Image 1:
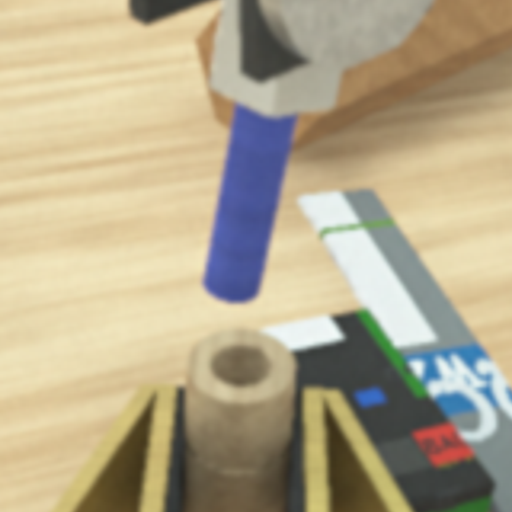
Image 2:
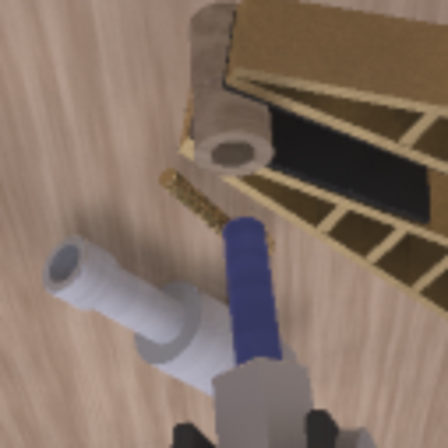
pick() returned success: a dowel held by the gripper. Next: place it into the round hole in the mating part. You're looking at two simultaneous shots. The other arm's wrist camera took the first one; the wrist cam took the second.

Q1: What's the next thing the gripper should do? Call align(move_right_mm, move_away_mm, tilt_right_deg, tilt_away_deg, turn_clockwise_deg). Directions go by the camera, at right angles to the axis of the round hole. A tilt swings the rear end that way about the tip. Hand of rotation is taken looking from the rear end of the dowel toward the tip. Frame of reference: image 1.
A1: align(1.2, 1.3, -7, -2, 0)
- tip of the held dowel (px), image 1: x=231, y=285
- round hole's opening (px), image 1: x=241, y=364
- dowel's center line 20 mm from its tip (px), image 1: x=268, y=100
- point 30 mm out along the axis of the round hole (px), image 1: x=251, y=101
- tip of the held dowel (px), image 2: x=243, y=230
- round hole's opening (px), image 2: x=233, y=154
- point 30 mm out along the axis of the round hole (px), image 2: x=247, y=368
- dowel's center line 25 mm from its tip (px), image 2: x=264, y=409
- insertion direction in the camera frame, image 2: [-0.08, -0.77, 0.63]
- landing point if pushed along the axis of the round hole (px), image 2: x=238, y=161
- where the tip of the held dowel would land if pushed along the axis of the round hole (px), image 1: x=228, y=373
